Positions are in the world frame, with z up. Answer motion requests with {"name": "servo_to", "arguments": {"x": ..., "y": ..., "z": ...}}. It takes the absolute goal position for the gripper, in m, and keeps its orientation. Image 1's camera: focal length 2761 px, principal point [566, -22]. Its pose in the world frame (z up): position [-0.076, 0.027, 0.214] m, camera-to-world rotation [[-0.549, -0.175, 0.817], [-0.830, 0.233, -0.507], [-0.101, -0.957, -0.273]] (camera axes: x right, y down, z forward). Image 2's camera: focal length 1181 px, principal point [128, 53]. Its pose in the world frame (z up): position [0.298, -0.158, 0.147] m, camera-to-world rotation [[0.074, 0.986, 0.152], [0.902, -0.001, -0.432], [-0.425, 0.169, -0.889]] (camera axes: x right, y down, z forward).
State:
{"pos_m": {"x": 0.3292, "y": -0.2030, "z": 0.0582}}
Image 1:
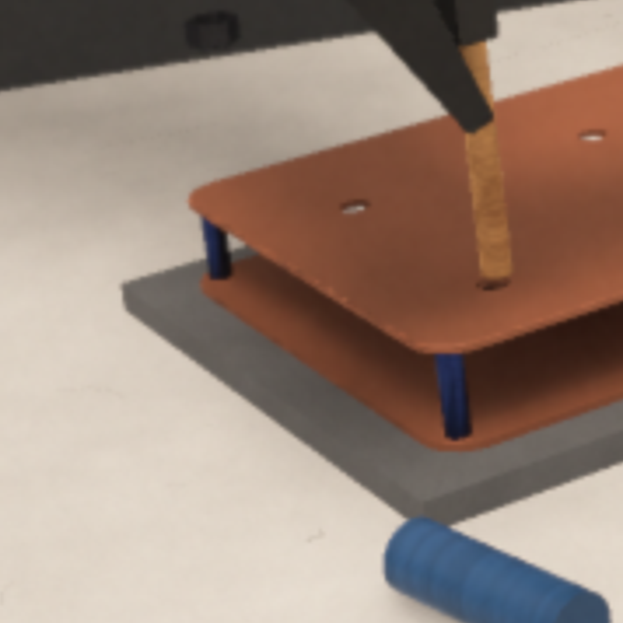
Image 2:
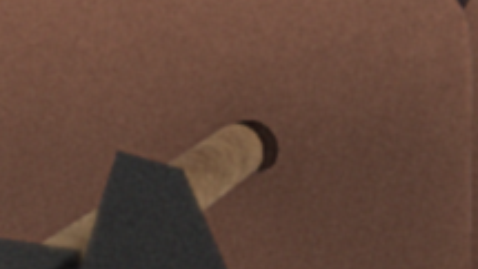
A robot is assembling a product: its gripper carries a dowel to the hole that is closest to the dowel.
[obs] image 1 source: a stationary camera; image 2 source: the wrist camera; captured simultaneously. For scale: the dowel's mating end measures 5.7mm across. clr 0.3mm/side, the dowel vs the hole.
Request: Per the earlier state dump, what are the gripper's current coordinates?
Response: {"x": 0.3292, "y": -0.2030, "z": 0.0582}
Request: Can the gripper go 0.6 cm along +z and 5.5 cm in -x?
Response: {"name": "servo_to", "arguments": {"x": 0.2742, "y": -0.2030, "z": 0.0642}}
